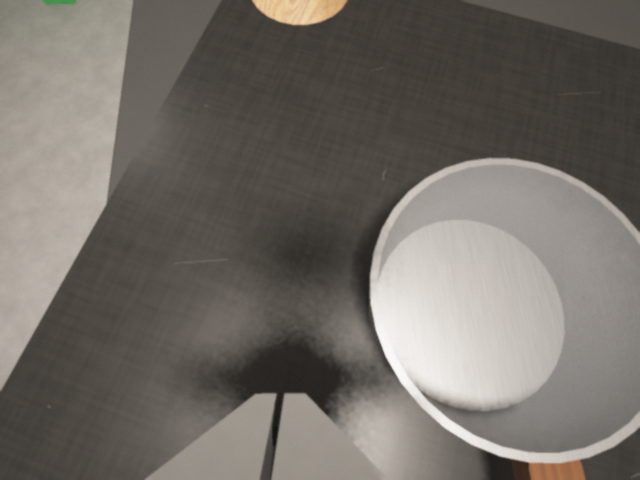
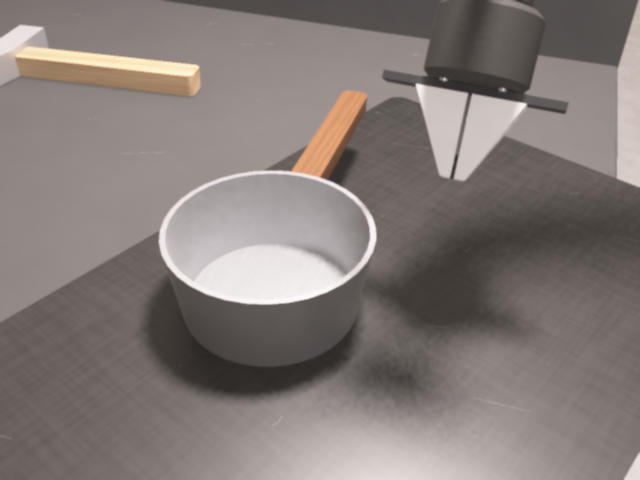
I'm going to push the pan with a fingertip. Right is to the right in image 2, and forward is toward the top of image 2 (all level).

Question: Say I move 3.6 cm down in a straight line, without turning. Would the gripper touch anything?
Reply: No.
